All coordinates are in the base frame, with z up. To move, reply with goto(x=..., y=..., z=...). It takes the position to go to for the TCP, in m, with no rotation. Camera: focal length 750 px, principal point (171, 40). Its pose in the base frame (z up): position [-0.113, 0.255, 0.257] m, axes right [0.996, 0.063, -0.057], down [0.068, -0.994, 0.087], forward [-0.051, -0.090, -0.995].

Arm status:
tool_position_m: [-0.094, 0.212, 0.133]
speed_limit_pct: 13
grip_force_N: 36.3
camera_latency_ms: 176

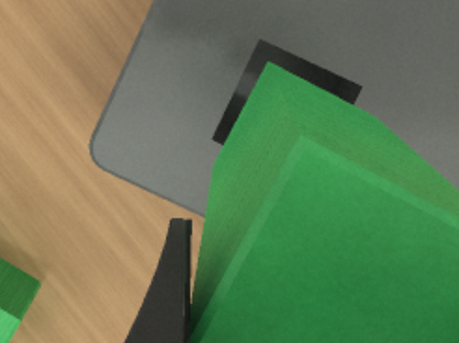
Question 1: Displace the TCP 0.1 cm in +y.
goto(x=-0.094, y=0.213, z=0.133)
